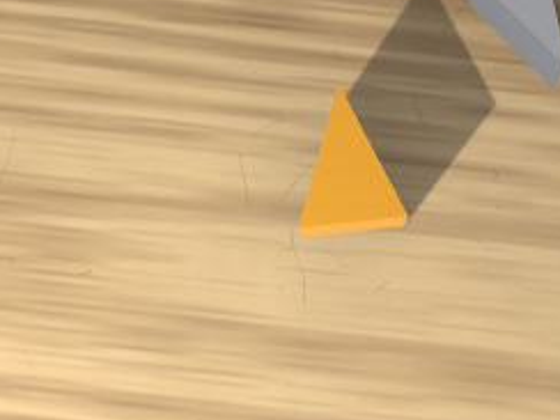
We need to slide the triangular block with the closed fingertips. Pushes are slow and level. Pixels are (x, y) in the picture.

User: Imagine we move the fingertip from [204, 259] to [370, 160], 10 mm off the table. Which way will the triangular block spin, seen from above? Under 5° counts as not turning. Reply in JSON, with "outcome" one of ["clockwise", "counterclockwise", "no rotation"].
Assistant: {"outcome": "no rotation"}
